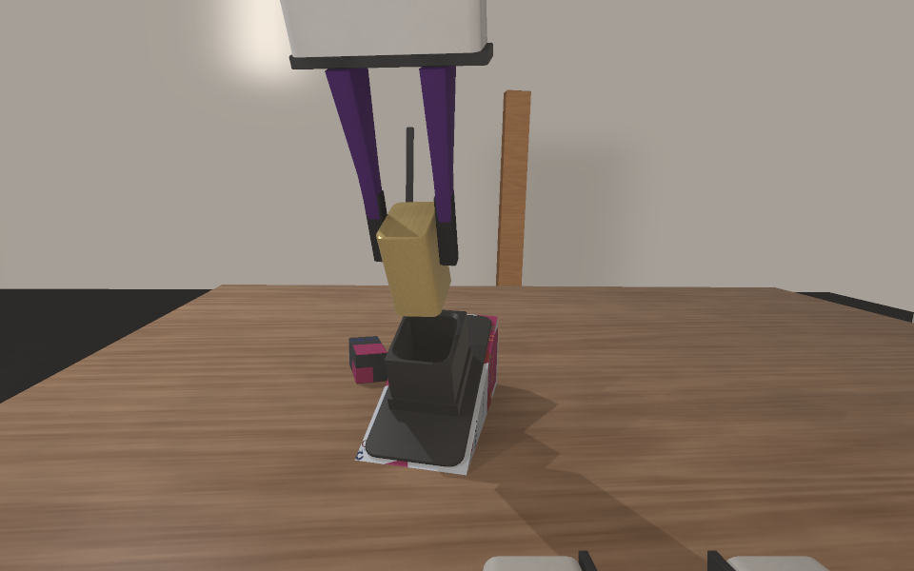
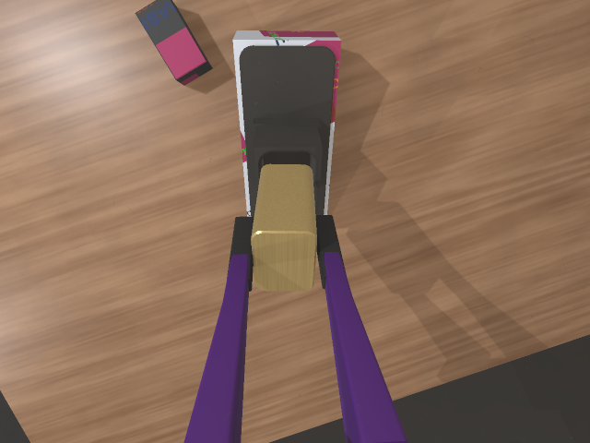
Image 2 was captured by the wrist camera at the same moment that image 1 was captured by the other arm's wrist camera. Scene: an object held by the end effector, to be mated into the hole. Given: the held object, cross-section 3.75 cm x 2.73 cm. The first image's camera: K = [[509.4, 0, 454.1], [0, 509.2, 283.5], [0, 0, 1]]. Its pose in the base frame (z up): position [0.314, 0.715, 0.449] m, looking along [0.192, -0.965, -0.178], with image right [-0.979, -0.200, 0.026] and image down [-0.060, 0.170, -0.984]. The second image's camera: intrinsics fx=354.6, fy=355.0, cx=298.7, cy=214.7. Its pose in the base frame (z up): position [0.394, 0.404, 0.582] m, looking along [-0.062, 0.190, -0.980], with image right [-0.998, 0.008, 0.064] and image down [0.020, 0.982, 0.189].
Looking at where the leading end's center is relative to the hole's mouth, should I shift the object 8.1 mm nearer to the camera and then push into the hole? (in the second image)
Not yet. That move goes the wrong way. Swing the object's tail end 3 degrees to the right and 3 degrees nearer to the camera, pivoting on its leading end. Move the object 8.1 mm further from the camera. Then push it straight in.

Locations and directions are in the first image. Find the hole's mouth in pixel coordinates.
(427, 334)

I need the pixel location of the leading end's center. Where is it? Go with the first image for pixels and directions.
(424, 296)

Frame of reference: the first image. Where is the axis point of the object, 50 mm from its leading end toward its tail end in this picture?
(409, 223)

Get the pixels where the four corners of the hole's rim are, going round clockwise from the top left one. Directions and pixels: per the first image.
(411, 311), (459, 314), (446, 361), (392, 356)

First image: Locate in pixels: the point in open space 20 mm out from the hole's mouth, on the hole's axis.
(424, 308)

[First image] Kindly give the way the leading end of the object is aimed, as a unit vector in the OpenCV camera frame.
[0.12, 0.79, 0.60]

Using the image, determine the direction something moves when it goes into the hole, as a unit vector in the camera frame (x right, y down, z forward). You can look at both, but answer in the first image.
[0.06, 0.82, 0.57]

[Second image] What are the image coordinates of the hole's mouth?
(288, 184)

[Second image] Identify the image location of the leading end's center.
(286, 193)

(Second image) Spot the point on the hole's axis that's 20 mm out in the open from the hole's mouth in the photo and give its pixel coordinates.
(289, 202)

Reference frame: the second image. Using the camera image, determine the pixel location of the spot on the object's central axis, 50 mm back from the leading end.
(284, 259)

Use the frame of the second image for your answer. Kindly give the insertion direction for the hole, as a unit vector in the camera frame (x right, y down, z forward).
[-0.06, -0.59, 0.80]

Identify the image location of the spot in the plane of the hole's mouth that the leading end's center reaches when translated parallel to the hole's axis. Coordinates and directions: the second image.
(285, 172)

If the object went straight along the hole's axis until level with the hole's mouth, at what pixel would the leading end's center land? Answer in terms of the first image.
(427, 325)
